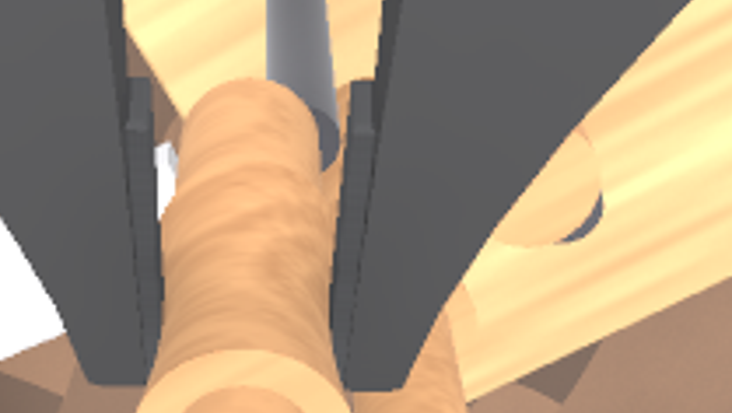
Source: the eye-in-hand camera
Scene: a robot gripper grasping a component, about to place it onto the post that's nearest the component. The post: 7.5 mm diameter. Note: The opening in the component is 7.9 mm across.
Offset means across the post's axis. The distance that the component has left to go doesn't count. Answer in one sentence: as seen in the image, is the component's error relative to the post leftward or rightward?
Its error is leftward.
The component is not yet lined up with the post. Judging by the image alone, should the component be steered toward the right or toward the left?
Toward the right
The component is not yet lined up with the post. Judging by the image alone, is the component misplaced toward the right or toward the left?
Toward the left
